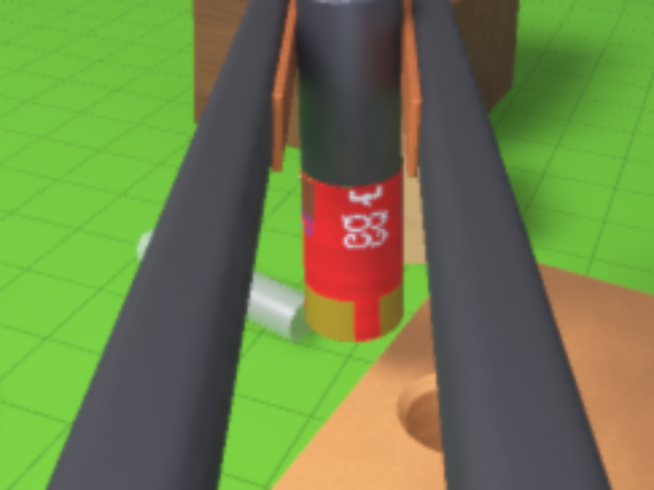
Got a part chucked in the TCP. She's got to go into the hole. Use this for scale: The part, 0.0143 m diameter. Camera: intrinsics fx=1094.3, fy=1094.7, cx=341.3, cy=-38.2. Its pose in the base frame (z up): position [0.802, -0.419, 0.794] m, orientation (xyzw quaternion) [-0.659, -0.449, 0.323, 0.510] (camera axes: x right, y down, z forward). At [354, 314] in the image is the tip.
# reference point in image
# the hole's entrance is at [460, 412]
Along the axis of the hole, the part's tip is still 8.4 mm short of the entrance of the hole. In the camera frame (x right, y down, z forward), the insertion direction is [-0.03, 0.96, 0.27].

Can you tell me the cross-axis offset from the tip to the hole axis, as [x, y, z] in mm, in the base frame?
[14.9, 9.9, 0.0]
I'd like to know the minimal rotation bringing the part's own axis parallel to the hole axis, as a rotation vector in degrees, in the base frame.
[-3, 1, 0]
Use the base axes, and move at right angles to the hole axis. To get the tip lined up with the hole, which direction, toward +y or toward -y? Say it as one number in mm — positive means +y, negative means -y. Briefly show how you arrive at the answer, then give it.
Move to the right ≈ 15.8 mm, along [0.47, 0.88, 0.00]
Move further from the camera ≈ -8.5 mm, along [-0.88, 0.47, 0.00]
y: 15.8 × 0.88 + -8.5 × 0.47 = 9.9 mm
So: 9.9
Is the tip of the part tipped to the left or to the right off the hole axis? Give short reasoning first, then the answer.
Tip at [354, 314]
30 mm back along its center line: [350, 123]
If it were straight, that would be at [361, 123]
The difference has a component of 10.9 px to the left
At about 7.26 px/mm, that's 10.9 / 7.26 = 1.5 mm
Its back end leans asin(1.5 / 30) = 3° that way, so its tip points to the right
So: right
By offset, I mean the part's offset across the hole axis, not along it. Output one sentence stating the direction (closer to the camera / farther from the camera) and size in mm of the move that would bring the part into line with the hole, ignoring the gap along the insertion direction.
Move it 8.5 mm closer to the camera.
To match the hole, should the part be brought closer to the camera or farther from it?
Closer
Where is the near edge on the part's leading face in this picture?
[350, 344]
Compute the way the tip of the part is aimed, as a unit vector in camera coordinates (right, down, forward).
[0.02, 0.96, 0.27]
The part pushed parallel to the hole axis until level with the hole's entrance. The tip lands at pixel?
[352, 364]
